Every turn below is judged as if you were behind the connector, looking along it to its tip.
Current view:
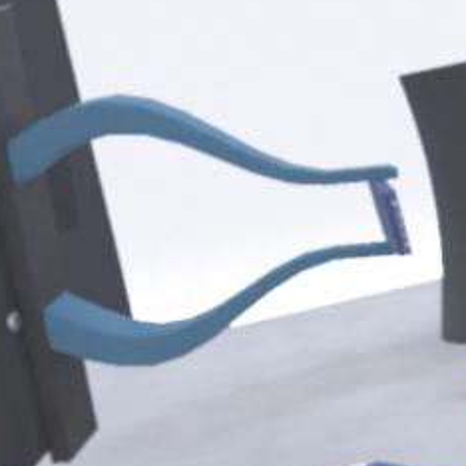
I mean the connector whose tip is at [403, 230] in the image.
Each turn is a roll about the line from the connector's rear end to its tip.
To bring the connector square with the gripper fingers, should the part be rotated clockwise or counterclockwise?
counterclockwise

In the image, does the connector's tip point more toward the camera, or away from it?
toward
